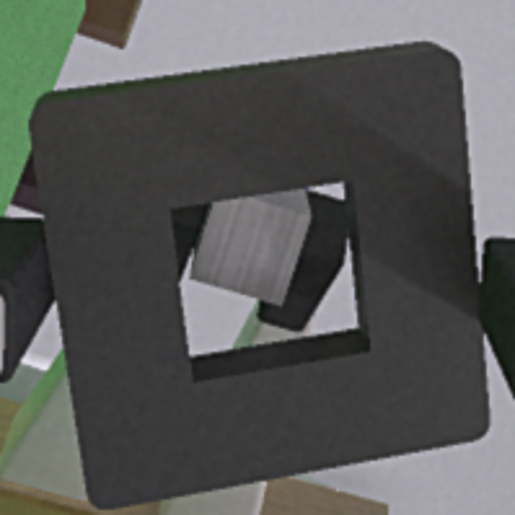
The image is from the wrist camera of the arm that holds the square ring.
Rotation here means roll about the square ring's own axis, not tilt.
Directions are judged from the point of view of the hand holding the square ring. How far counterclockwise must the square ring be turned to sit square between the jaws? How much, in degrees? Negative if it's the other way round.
-9
